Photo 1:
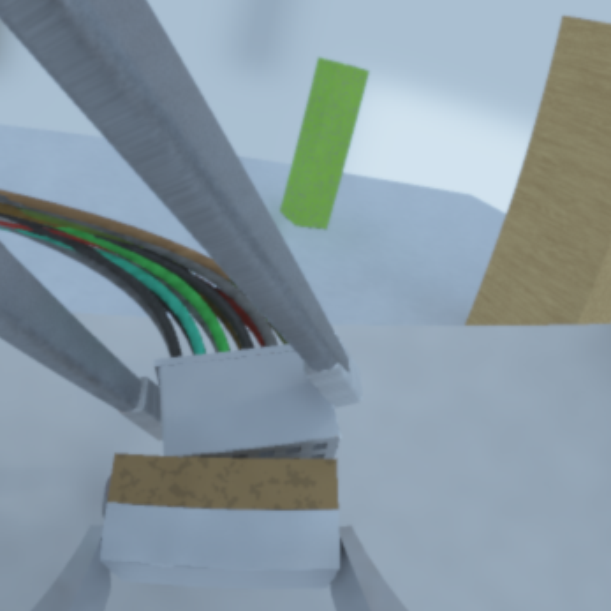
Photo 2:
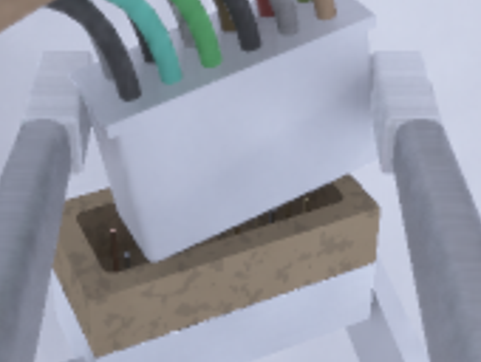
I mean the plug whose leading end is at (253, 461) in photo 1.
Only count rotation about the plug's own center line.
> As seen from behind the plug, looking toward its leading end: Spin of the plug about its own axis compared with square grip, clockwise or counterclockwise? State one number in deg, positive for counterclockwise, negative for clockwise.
26

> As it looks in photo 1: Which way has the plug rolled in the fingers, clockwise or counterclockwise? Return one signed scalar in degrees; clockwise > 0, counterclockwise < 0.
26
